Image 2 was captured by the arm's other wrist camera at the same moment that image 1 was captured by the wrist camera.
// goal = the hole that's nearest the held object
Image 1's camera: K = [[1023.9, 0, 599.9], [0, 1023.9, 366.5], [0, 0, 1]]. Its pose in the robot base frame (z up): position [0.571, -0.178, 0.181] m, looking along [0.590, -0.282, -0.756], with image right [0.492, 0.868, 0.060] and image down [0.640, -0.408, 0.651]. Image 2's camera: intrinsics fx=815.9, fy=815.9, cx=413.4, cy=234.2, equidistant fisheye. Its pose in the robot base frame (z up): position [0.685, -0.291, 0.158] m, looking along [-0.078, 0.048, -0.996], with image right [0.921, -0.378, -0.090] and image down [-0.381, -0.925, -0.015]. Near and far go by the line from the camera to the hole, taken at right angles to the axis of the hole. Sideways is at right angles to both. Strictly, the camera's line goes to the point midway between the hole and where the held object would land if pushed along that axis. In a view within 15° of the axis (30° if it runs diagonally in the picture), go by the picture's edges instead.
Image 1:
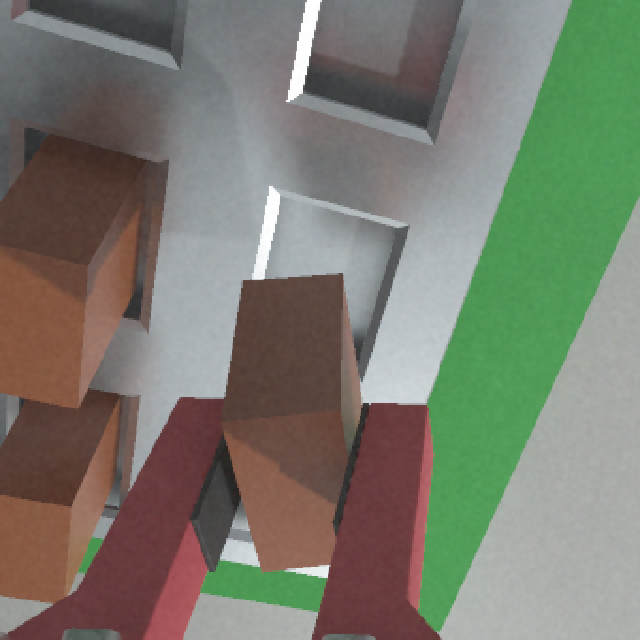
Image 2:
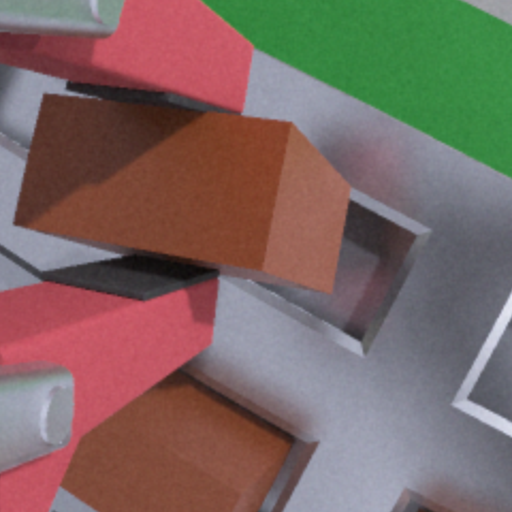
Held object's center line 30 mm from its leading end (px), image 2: (163, 185)
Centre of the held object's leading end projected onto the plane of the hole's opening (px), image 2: (277, 227)
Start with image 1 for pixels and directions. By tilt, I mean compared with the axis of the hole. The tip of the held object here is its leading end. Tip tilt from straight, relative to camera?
4° away from the camera.
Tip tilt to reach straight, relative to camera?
4° toward the camera.
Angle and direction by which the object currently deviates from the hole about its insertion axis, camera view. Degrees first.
19° counterclockwise
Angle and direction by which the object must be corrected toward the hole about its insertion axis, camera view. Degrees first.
19° clockwise
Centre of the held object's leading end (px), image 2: (240, 223)
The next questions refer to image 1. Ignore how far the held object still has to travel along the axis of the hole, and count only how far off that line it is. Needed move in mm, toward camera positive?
-4.0 mm
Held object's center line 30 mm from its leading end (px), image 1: (300, 468)
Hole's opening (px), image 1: (320, 292)
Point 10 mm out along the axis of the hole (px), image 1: (312, 323)
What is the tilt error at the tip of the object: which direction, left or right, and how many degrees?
Left, 6°
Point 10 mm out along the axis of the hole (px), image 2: (282, 238)
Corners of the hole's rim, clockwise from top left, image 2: (236, 138), (417, 234), (359, 343), (183, 243)
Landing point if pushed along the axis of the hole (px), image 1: (325, 277)
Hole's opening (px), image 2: (296, 239)
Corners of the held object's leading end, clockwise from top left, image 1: (242, 280), (342, 273), (364, 416), (275, 424)
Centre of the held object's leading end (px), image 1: (307, 352)
